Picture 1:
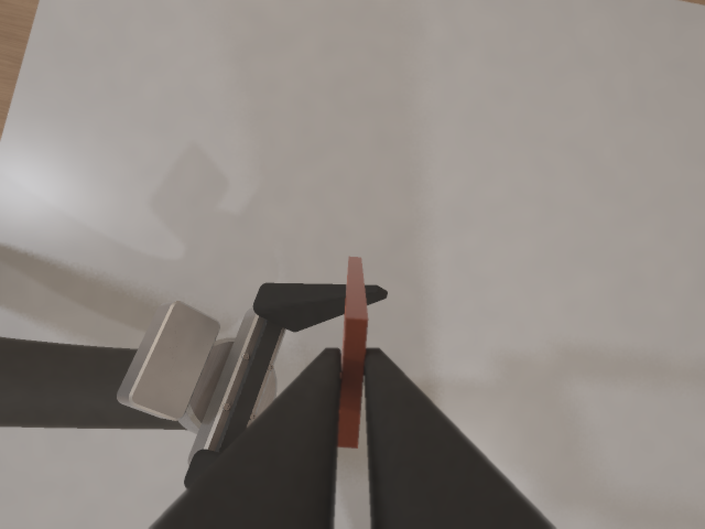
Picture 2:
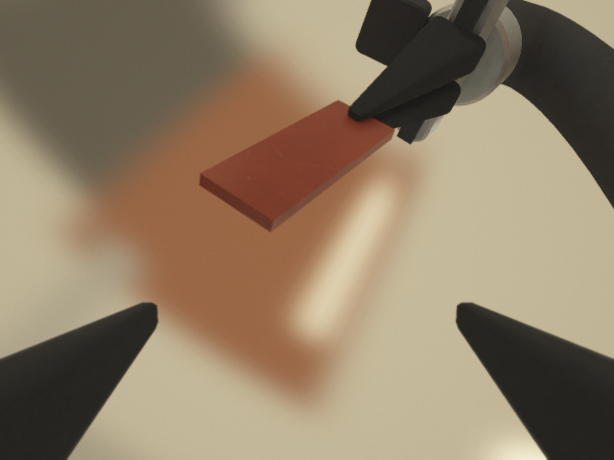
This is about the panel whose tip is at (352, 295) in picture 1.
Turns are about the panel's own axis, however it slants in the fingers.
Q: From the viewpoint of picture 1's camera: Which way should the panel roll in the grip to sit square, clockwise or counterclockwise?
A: Counterclockwise
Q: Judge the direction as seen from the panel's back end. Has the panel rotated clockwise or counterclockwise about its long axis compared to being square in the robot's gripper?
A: Clockwise
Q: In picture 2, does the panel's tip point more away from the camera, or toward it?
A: Toward
